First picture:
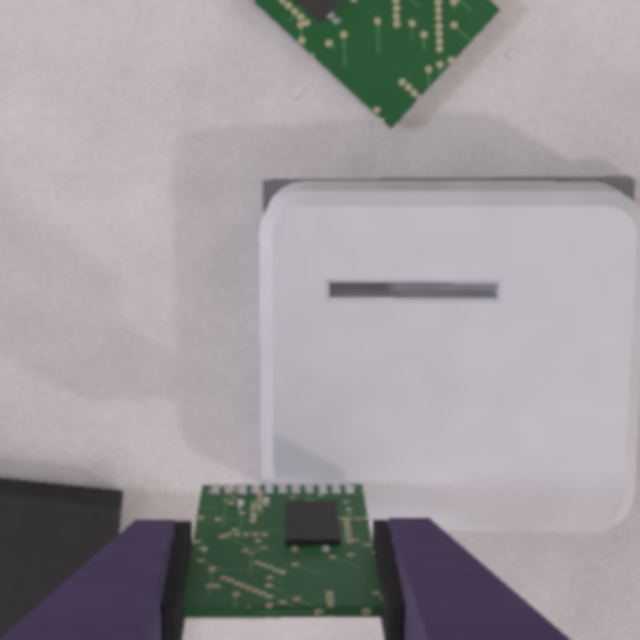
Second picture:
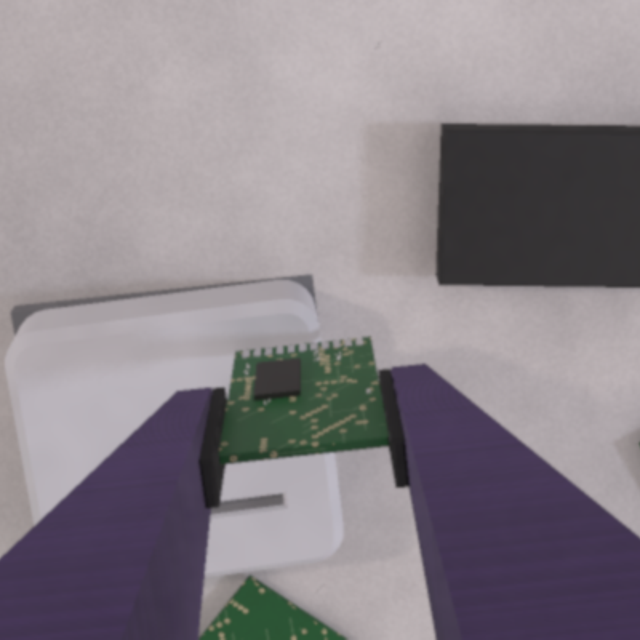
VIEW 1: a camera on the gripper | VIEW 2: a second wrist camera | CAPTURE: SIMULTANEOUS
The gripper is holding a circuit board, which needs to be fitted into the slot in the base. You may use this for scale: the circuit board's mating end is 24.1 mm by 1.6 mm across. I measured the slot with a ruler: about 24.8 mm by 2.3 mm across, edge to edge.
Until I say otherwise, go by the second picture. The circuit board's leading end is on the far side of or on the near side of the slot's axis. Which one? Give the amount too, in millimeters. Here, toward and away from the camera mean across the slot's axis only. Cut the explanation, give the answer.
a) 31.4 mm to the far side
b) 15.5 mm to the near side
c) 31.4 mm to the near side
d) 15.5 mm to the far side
c

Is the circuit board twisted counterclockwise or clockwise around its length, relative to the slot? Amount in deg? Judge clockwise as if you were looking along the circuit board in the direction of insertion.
0°

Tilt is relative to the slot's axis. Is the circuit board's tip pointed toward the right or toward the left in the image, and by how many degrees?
Toward the right, 3°

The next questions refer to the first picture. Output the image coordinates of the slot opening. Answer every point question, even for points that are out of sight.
[413, 291]

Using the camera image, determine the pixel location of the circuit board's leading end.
[282, 489]

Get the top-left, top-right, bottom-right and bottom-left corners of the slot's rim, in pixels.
[329, 283], [498, 283], [498, 299], [329, 298]

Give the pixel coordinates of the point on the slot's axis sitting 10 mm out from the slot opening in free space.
[416, 304]

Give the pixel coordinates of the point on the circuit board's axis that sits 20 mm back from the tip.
[282, 539]

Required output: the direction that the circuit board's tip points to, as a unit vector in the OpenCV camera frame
[0.00, -0.22, 0.98]

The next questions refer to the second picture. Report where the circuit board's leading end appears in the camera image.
[303, 347]

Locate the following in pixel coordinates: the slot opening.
[217, 509]

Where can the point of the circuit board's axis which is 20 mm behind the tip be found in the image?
[303, 389]

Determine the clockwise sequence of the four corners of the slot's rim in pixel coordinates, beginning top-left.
[149, 512], [283, 494], [284, 506], [151, 524]

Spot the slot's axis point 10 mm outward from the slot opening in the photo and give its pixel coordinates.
[216, 536]

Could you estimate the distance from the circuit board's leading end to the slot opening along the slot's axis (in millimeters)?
2.6

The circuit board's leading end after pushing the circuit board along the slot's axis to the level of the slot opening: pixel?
[302, 342]

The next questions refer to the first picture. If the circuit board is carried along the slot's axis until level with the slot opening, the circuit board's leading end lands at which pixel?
[283, 483]

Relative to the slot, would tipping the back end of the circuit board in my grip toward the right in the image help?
No
